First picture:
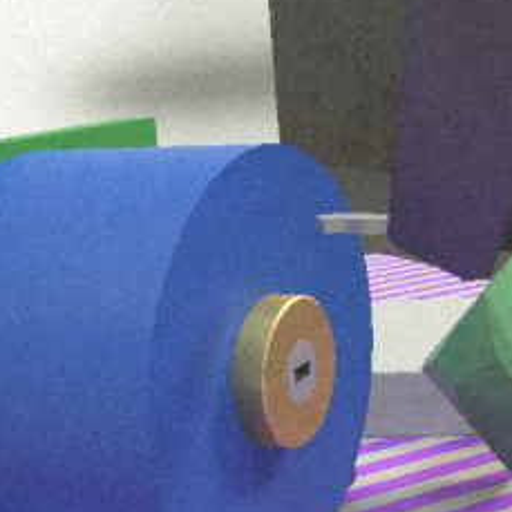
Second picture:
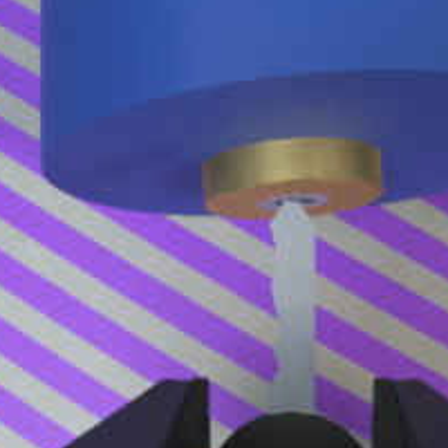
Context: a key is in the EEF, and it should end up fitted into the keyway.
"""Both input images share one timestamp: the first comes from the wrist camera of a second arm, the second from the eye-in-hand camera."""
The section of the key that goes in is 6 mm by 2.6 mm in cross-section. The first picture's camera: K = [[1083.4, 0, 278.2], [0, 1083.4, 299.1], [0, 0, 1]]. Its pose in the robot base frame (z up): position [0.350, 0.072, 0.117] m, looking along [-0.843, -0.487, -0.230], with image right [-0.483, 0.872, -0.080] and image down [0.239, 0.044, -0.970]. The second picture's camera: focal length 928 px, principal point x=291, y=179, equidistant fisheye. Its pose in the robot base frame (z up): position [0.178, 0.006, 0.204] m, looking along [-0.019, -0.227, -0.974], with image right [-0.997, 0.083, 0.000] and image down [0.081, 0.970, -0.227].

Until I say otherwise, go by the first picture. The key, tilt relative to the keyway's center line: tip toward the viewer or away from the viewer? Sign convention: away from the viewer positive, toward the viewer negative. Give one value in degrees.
5
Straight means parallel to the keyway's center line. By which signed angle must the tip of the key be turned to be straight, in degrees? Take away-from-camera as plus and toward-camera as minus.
-5°
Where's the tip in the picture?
x=317, y=223
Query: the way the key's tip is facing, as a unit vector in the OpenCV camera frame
[-0.83, -0.06, 0.56]
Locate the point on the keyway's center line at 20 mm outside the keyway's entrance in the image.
x=398, y=380
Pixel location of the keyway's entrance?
x=302, y=372
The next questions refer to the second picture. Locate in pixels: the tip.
x=291, y=204
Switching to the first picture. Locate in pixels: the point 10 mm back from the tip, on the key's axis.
x=365, y=224
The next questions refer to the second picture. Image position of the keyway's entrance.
x=294, y=202
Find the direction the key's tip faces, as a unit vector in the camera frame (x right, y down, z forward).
[0.00, -0.97, 0.23]
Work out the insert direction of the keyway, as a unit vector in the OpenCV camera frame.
[-0.08, -0.97, 0.23]
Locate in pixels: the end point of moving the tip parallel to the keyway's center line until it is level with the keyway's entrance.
x=287, y=157
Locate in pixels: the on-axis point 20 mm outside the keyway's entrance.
x=304, y=323
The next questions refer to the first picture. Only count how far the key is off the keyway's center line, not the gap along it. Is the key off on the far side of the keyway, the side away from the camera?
No
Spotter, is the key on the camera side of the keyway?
Yes
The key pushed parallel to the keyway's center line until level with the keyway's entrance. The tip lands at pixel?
x=287, y=222
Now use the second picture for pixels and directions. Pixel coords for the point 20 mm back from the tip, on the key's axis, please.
x=291, y=357
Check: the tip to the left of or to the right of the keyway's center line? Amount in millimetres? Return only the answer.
0 mm
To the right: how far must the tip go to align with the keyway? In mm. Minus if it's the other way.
0
